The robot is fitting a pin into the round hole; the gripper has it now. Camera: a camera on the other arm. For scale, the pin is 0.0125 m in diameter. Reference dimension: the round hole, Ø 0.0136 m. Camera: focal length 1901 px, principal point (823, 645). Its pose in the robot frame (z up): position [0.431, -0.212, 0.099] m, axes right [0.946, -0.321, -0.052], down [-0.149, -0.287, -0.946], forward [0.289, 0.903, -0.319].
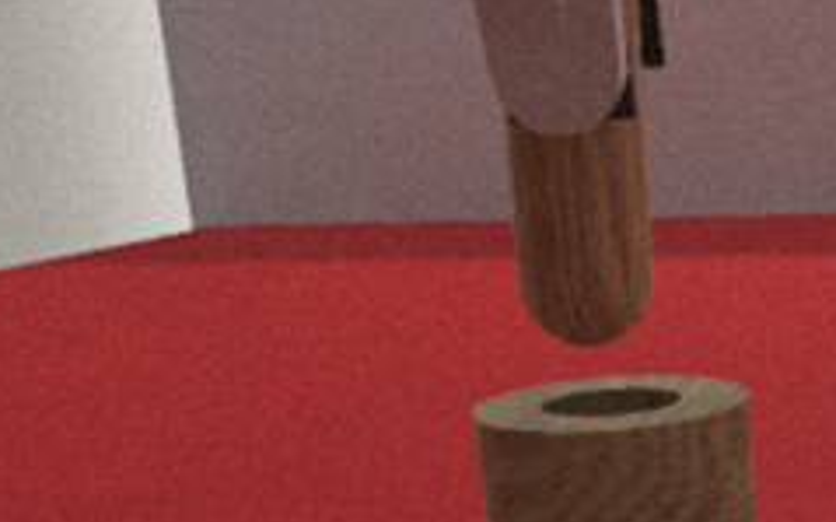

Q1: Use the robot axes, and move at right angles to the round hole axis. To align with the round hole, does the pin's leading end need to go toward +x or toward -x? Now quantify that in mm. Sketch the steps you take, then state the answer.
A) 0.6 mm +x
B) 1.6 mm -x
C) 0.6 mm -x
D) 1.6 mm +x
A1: Move to the right ≈ 1.4 mm, along [0.98, -0.20, 0.00]
Move away from the viewer ≈ 0.9 mm, along [0.20, 0.98, 0.00]
x: 1.4 × 0.98 + 0.9 × 0.2 = 1.6 mm
Answer: D

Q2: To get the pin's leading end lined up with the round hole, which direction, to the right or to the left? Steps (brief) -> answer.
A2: Leading end at (591, 343), round hole at (611, 401)
Gap along the axis ≈ 5.8 mm
Pushed straight in, it lands at (596, 404)
Its miss has a component of 15.2 px to the left
Scale that way ≈ 10.61 px/mm
Offset = 15.2 / 10.61 = 1.4 mm
Answer: right

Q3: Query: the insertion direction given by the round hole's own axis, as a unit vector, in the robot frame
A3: [0.00, 0.00, -1.00]

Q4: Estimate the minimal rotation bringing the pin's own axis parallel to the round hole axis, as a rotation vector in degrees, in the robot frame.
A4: [-4, 0, 0]

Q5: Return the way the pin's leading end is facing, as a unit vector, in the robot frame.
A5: [0.00, 0.08, -1.00]

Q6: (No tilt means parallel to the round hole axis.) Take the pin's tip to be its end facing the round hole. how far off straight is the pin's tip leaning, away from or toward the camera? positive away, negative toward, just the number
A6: +4°
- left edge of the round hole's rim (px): (540, 407)
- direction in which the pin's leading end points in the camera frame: [0.03, 0.92, 0.39]
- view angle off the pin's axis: 77°
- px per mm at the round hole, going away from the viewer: 2.0
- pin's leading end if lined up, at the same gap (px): (606, 341)
